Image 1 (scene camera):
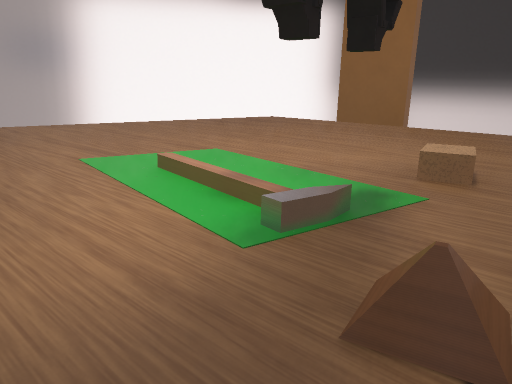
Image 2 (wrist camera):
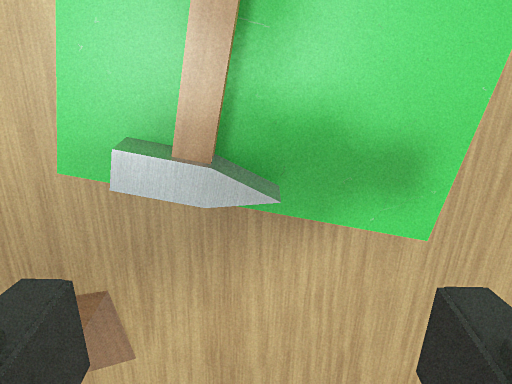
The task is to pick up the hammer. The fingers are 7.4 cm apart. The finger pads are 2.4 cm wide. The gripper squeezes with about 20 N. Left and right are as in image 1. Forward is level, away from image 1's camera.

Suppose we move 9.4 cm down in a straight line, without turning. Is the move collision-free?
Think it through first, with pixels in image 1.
Path of the gripper's tip: [334, 45] to [325, 175]
Height above the table: 12.0 cm to 2.6 cm
Nothing is in the way.
Answer: Yes.
